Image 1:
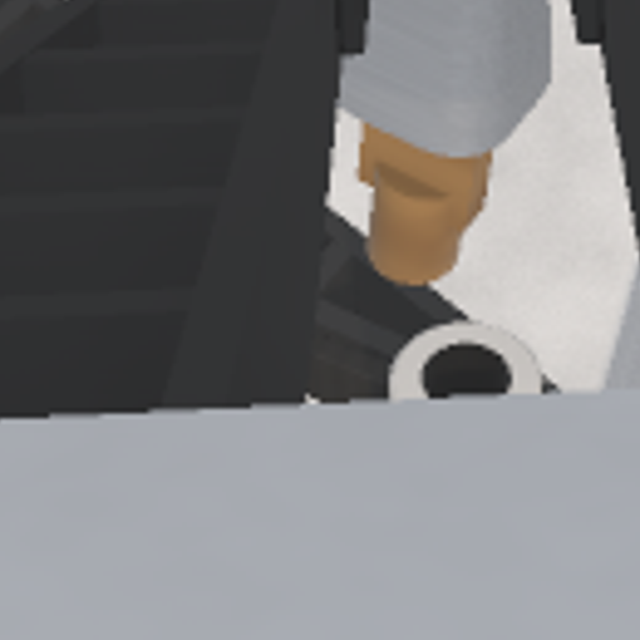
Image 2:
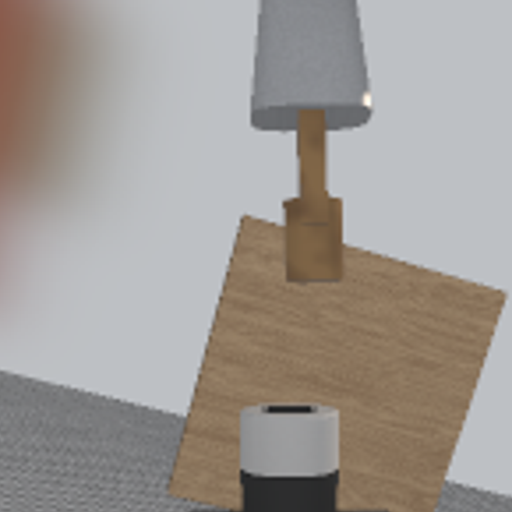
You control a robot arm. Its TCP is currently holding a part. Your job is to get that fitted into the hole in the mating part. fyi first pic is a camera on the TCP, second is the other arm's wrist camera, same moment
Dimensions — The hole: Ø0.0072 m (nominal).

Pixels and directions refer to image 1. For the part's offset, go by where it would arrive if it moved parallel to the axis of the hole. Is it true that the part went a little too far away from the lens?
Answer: No
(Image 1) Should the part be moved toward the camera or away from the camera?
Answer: away from the camera
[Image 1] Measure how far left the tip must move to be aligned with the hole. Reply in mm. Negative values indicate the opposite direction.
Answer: -4
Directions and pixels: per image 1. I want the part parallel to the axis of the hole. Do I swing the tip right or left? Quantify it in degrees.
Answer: right, 5°
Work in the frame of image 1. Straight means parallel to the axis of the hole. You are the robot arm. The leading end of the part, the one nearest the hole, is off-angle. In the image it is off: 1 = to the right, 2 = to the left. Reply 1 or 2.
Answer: 2
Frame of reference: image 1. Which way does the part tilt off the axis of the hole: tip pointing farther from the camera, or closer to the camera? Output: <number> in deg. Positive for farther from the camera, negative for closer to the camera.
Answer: +1
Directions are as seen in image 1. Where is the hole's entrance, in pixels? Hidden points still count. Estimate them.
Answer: [466, 377]
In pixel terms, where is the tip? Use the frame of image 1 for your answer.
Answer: [412, 251]
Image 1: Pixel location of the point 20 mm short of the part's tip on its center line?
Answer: [438, 57]
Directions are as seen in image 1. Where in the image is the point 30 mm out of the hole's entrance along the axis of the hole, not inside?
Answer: [473, 102]
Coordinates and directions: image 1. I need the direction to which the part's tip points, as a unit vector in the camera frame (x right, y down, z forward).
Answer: [-0.13, 0.75, 0.65]
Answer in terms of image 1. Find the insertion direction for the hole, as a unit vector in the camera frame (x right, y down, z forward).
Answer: [-0.04, 0.76, 0.65]
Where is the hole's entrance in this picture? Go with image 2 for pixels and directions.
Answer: [289, 409]
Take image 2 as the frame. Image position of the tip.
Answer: [314, 281]
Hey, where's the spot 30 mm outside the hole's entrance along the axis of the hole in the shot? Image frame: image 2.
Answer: [289, 155]
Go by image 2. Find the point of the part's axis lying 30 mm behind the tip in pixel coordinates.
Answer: [307, 14]
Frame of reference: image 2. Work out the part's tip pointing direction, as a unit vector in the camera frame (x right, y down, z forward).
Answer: [0.03, 0.99, 0.12]
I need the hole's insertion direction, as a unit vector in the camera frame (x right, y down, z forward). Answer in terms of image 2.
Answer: [0.00, 0.98, 0.20]
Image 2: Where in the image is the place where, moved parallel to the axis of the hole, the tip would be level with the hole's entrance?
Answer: [314, 413]
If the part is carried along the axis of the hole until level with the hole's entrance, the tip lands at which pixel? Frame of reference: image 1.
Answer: [412, 386]
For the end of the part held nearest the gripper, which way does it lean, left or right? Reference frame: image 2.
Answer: left
